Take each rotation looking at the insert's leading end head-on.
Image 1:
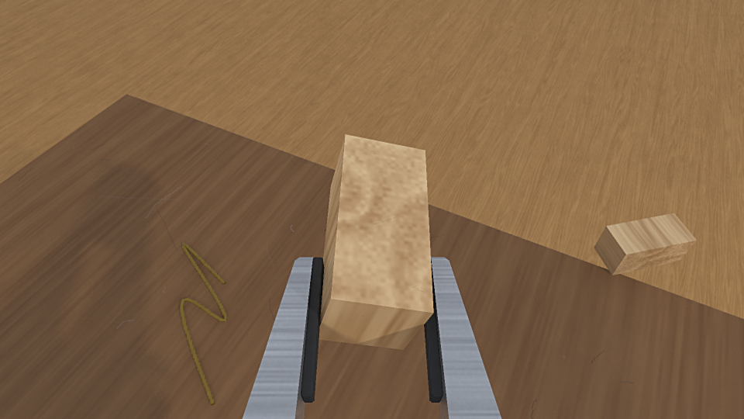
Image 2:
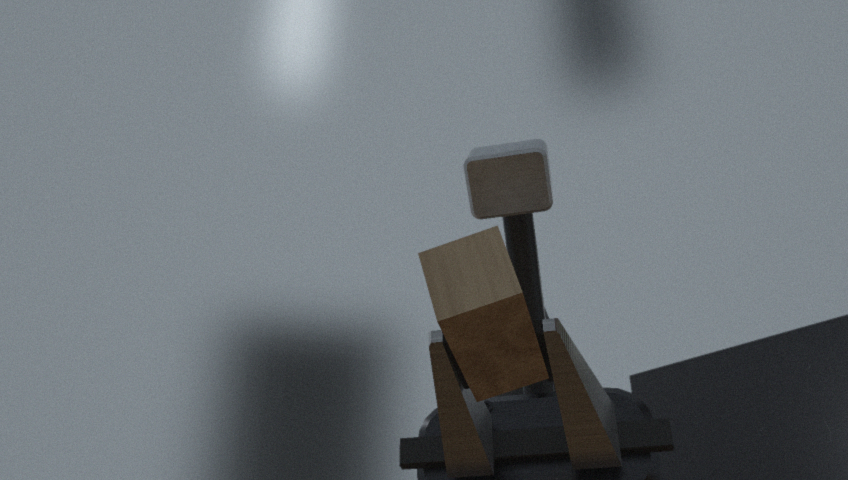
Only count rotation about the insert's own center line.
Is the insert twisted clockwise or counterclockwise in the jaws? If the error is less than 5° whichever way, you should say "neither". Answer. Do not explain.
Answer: counterclockwise
